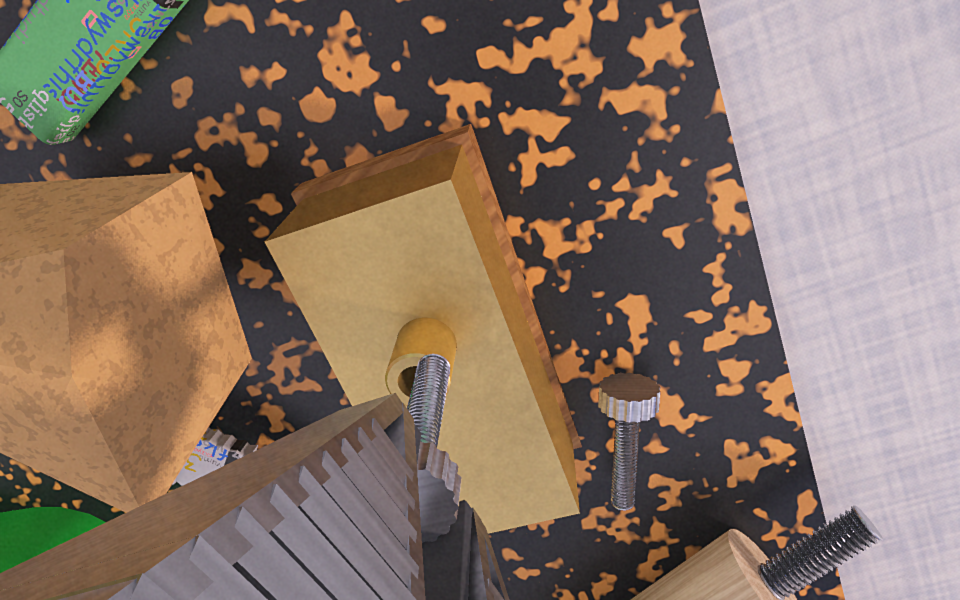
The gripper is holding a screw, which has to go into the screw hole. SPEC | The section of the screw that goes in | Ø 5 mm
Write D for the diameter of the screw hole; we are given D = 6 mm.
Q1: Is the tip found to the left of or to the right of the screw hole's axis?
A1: Right
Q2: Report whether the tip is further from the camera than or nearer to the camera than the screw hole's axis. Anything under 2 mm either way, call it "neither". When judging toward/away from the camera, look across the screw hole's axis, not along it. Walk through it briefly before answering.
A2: Tip at (434, 367), screw hole at (417, 382)
Gap along the axis ≈ 1.2 mm
Pushed straight in, it lands at (435, 362)
Its miss has a component of 23.5 px nearer to the camera
Scale that way ≈ 5.53 px/mm
Offset = 23.5 / 5.53 = 4.2 mm
So: Nearer
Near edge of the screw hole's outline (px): (420, 366)
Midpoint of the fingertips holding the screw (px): (418, 473)
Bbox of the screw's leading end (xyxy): [418, 353, 450, 380]
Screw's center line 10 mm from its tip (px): (425, 407)
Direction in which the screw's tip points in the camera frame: [0.05, -0.46, 0.89]
